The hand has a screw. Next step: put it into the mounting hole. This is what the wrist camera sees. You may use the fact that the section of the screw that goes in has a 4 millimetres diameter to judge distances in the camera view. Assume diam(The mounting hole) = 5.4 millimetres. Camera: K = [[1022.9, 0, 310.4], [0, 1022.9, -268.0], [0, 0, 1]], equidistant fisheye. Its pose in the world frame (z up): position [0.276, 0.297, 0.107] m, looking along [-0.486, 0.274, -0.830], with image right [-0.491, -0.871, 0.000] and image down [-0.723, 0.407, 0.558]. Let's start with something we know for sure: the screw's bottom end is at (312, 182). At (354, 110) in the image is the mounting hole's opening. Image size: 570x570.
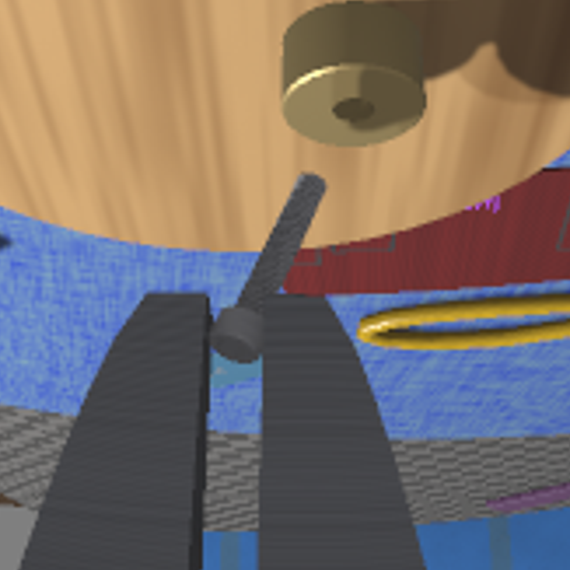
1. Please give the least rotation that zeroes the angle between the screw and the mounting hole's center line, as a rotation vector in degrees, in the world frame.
[11, -19, 0]
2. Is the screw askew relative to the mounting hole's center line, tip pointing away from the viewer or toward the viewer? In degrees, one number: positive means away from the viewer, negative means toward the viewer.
11.9
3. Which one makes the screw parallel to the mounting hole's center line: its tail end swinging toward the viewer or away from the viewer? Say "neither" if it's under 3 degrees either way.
away
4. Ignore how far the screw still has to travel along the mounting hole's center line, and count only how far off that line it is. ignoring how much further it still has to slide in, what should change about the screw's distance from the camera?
make it closer
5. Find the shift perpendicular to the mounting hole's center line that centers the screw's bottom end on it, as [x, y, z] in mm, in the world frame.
[0.6, -6.4, 0.0]
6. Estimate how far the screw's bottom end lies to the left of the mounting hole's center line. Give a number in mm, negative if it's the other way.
5.4
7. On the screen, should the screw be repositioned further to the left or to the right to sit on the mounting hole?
It should be repositioned further to the right.
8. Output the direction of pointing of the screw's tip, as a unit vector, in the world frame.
[-0.32, -0.18, -0.93]
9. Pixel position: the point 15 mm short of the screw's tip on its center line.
(271, 269)
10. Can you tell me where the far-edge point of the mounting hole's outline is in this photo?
(353, 121)
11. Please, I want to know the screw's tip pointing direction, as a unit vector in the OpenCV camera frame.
[0.32, -0.36, 0.88]
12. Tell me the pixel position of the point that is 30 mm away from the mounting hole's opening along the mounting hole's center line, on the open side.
(361, 322)
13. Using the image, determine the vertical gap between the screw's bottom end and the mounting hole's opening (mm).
8.8
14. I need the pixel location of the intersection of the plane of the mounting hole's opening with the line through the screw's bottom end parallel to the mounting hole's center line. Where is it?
(312, 125)
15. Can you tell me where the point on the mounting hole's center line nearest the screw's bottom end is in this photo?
(356, 167)
